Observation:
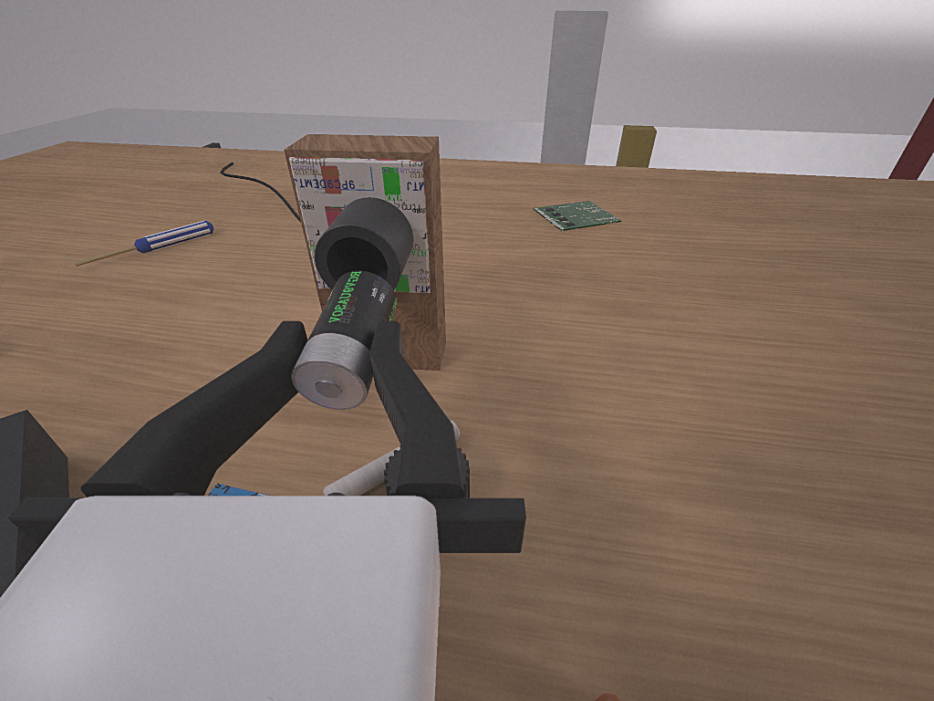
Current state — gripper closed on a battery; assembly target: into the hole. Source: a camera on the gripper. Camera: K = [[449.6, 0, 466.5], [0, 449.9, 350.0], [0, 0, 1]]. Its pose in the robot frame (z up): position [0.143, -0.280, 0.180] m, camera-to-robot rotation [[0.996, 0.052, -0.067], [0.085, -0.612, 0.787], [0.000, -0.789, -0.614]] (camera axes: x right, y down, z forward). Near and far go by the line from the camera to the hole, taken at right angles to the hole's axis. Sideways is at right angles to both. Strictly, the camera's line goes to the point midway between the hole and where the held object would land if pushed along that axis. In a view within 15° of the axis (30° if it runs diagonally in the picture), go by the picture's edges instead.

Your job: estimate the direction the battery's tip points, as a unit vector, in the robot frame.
[0.01, 0.99, 0.13]
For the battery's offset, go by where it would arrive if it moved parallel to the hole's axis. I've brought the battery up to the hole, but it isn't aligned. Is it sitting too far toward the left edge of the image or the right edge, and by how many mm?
The right edge, 9.1 mm
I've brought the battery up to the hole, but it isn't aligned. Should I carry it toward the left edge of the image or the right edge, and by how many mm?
The left edge, 9.1 mm
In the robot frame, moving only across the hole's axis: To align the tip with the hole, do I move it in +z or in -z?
+z
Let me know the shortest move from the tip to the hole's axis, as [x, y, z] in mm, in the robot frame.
[-6.7, 0.0, 6.4]
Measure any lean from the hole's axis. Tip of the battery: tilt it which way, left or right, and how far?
3° to the right
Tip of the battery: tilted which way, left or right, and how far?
3° to the left
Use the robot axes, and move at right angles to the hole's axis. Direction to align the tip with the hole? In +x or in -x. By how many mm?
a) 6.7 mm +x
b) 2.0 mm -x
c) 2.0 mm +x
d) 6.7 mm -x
d
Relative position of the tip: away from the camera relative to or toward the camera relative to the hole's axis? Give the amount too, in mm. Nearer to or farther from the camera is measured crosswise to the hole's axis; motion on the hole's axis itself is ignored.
1.8 mm away
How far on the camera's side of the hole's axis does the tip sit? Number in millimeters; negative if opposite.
-1.8
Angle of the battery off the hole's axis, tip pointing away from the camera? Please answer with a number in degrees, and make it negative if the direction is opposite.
-6
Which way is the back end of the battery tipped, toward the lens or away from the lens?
Away from the lens
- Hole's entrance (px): (357, 266)
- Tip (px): (366, 295)
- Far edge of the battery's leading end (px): (354, 315)
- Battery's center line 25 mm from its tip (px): (349, 336)
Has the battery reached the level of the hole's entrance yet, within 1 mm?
No
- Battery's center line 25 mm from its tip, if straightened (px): (348, 330)
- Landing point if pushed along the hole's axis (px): (374, 280)
